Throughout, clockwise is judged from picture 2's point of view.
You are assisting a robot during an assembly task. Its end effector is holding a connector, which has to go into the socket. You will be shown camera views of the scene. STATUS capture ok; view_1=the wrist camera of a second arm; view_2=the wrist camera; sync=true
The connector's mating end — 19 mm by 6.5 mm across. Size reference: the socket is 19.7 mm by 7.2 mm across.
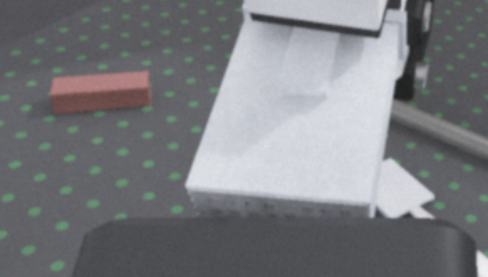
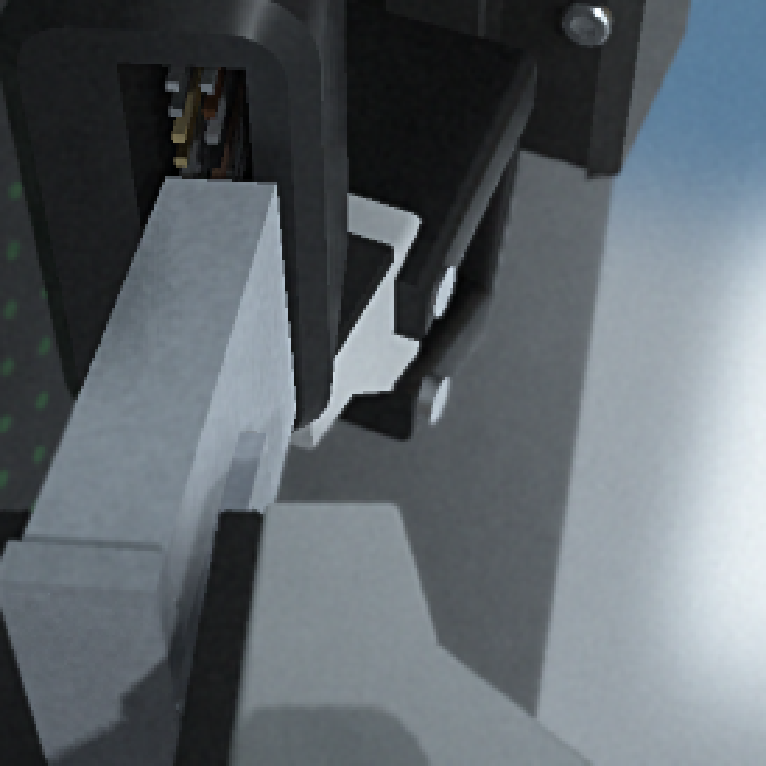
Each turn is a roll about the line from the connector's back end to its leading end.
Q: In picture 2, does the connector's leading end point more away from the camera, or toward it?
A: away
